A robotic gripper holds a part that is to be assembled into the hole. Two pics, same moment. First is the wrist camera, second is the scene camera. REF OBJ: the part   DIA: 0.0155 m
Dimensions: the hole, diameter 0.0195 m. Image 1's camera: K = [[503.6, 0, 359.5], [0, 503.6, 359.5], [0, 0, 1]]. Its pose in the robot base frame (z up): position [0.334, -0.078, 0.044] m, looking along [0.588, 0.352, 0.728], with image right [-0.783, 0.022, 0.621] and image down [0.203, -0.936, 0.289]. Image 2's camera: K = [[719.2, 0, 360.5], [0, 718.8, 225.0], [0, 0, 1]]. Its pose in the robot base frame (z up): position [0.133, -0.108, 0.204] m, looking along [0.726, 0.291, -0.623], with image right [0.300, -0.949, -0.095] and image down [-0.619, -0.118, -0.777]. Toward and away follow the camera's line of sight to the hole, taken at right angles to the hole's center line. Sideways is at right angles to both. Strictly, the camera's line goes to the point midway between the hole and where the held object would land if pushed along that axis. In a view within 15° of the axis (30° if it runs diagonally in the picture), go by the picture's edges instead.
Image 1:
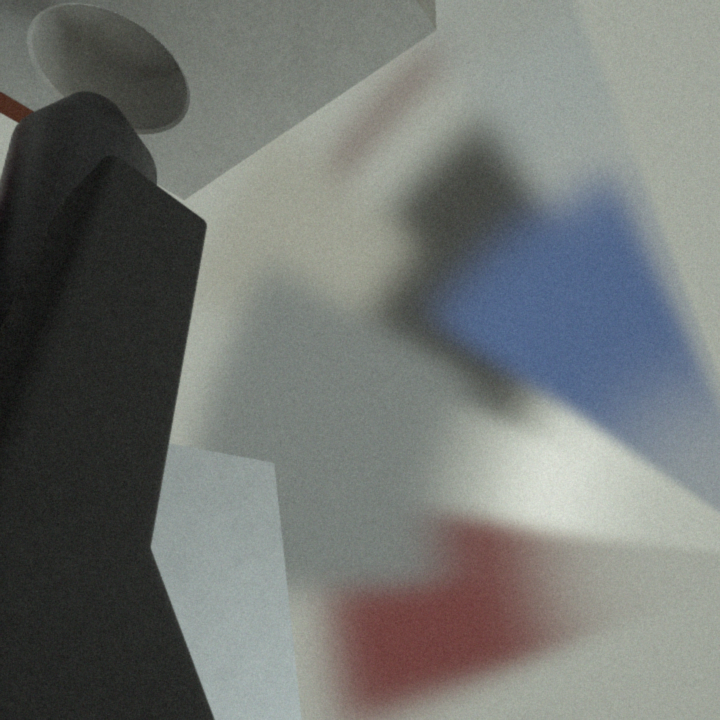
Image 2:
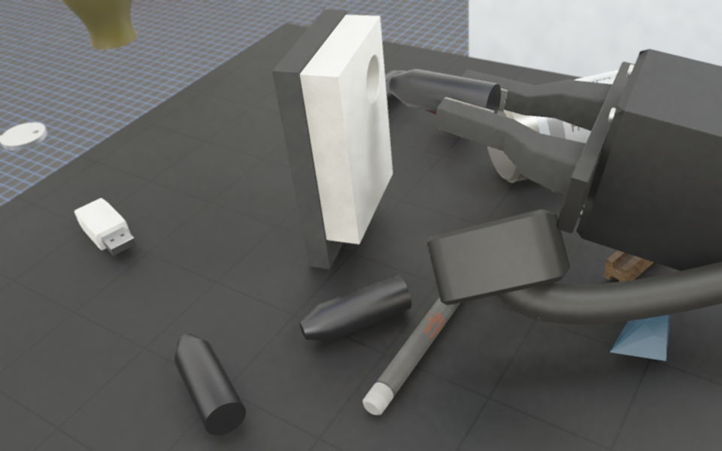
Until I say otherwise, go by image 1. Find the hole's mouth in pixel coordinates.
(113, 77)
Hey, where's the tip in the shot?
(94, 117)
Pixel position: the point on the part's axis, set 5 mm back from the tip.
(91, 142)
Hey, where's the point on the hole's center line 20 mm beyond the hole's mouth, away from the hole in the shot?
(81, 196)
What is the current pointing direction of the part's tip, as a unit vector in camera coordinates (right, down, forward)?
[-0.16, -0.86, 0.48]
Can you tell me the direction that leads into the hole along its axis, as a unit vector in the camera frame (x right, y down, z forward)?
[0.02, -0.94, 0.35]
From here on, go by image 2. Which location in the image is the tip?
(393, 84)
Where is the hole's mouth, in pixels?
(373, 79)
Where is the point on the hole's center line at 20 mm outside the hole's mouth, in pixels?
(419, 82)
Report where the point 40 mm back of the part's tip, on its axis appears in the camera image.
(481, 101)
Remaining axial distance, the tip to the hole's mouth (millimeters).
9 mm
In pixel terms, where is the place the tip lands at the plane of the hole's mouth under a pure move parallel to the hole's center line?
(373, 82)
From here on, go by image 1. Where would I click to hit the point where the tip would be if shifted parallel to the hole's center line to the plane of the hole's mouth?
(108, 67)
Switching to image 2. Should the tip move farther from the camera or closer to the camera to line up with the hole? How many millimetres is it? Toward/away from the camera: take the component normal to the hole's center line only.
0 mm
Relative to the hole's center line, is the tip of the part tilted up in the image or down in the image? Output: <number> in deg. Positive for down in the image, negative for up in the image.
-6
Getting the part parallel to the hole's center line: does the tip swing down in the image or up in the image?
down
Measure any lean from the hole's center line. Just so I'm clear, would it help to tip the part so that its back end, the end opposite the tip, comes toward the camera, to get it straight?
No
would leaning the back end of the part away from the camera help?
yes
